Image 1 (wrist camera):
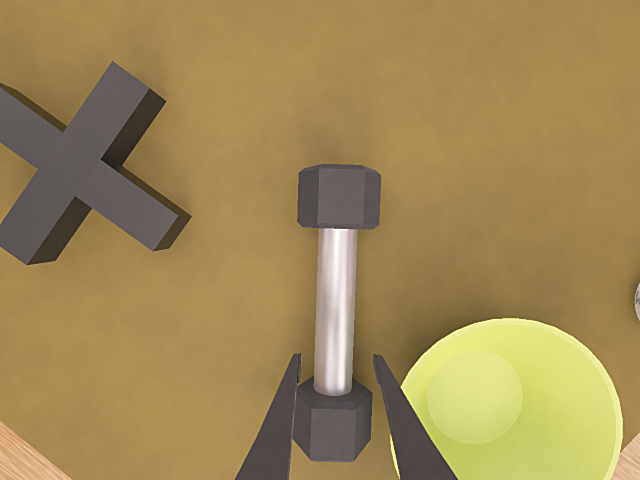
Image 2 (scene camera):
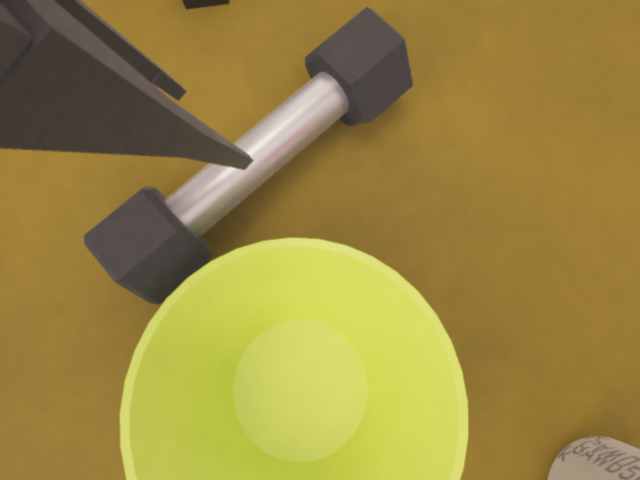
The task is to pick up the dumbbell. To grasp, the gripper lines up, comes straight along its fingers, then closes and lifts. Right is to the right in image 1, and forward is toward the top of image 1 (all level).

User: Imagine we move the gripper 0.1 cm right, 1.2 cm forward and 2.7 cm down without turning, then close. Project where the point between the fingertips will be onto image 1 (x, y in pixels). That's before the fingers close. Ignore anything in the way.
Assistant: [336, 320]

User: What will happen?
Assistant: The fingers miss it, and close on air.
